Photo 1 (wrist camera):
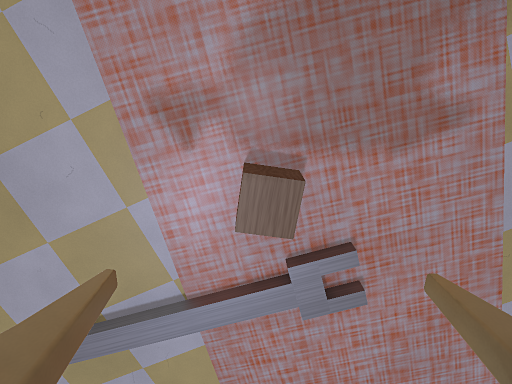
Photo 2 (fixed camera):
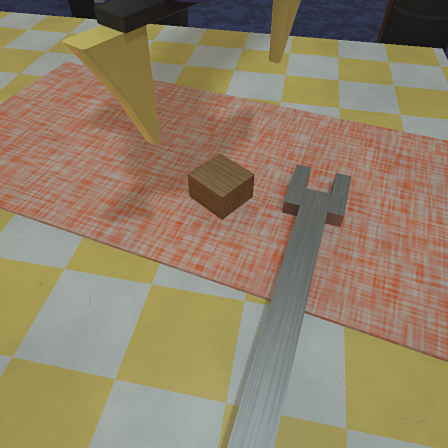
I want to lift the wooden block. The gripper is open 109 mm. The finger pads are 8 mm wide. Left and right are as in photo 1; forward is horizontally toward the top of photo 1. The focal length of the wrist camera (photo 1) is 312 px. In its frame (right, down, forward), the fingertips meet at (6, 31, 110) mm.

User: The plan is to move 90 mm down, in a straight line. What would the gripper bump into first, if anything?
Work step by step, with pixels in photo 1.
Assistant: Path of the gripper's tip: (273, 279) to (262, 194)
Height above the table: 83 mm to -7 mm
After 84 mm, a finger hits the table at (171, 191).
Answer: The table

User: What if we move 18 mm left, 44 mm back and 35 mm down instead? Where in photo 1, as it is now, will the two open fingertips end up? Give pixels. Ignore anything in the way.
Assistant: (120, 312) and (338, 314)

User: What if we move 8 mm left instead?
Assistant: (93, 277) and (403, 281)

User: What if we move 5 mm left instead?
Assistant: (100, 277) and (410, 281)

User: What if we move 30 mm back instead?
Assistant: (128, 344) and (411, 346)
